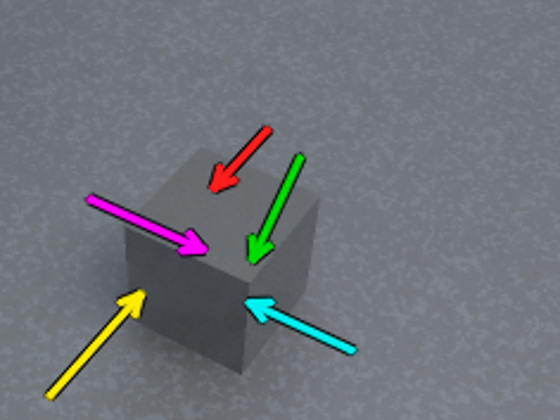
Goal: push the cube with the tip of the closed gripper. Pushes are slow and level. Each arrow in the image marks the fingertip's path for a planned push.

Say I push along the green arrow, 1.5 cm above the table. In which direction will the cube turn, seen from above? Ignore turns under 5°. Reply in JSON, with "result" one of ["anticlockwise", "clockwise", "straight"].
{"result": "clockwise"}
